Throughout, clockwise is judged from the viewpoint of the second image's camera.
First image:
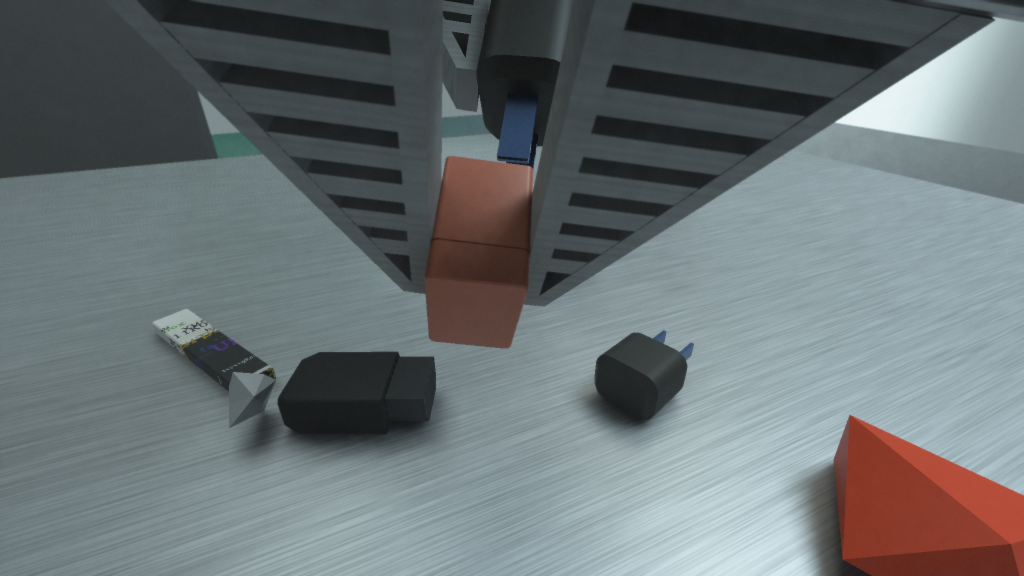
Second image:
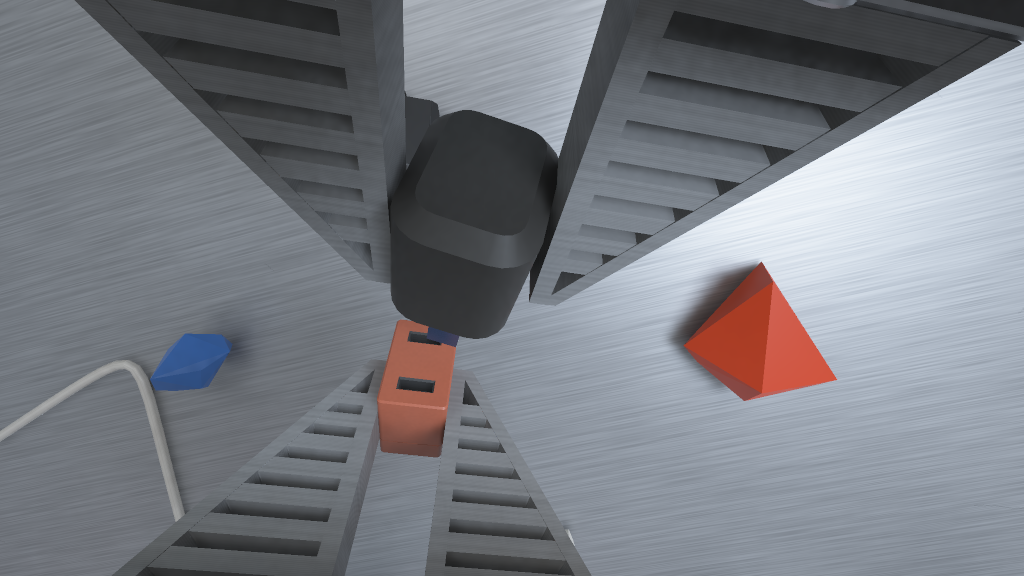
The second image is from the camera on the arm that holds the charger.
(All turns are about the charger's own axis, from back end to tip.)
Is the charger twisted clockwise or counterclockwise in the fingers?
Clockwise

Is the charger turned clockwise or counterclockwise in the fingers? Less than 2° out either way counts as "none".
Clockwise
